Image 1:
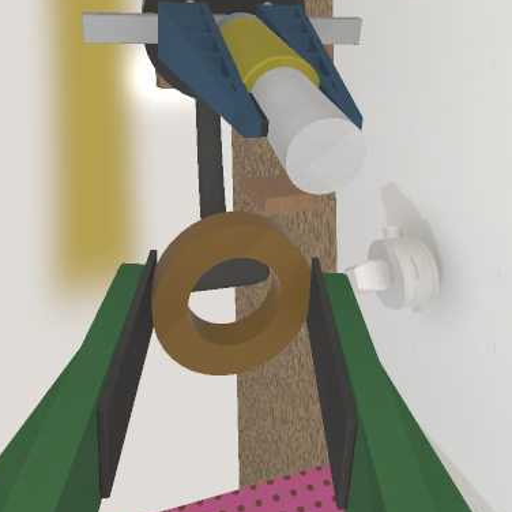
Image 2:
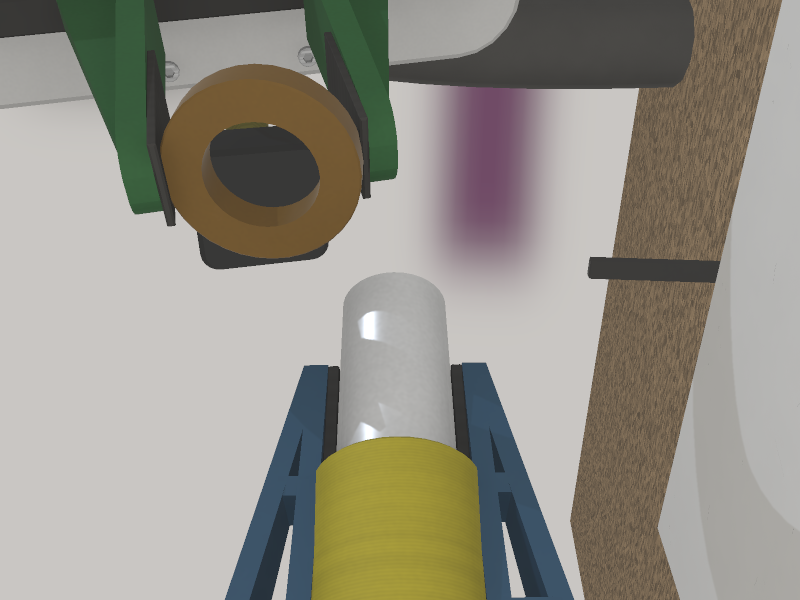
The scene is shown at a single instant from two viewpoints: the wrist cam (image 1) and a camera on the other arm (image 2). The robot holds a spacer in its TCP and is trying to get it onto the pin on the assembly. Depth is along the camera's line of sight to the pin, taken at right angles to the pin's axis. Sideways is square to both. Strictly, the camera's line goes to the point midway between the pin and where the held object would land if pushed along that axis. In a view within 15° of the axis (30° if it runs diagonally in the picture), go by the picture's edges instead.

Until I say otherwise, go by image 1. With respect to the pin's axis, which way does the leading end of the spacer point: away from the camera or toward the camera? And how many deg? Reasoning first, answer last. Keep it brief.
Leading end at x=229, y=282
10 mm back along its center line: x=240, y=316
If it were straight, that would be at x=238, y=323
The difference has a component of 5.2 px toward the camera
At about 4.13 px/mm, that's 5.2 / 4.13 = 1.3 mm
Its back end leans asin(1.3 / 10) = 7° that way, so its leading end points away from the camera
Answer: 7° away
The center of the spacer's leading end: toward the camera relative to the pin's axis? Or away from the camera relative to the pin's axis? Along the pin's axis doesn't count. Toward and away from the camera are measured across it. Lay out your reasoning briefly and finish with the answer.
Image 1: leading end at x=229, y=282, pin at x=326, y=157
Image 2: leading end at x=261, y=176, pin at x=394, y=308
Let g be the gap along the axis, d the offset away from image 1's camera, and s the offset to the right in image 1
s ≈ -28.7 mm
In image 1 it looks 8.1 mm out along the axis: 0.59 g + 0.78 d + 0.2 s = 8.1
In image 2 it looks -20.3 mm across the axis (right is positive): 0.43 d + 0.9 s = -20.3
Solving: g = 6.5 mm, d = 12.9 mm
Answer: Away
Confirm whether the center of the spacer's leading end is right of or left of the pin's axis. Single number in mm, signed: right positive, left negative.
-28.7
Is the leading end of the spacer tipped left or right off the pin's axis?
Left
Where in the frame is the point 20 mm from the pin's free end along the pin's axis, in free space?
x=371, y=215
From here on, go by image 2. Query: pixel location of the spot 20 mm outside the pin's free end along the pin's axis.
x=393, y=231
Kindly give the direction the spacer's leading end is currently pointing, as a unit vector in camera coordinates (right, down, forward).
[-0.01, 0.61, -0.79]
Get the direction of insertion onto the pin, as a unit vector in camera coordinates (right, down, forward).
[0.02, 0.73, -0.69]
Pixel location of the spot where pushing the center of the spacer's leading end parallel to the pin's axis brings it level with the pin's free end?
x=256, y=200
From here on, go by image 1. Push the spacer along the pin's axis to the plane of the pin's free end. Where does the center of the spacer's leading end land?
x=224, y=262
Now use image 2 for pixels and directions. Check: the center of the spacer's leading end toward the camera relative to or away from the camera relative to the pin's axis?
Toward
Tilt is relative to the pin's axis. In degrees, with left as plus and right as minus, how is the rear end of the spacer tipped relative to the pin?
-3°
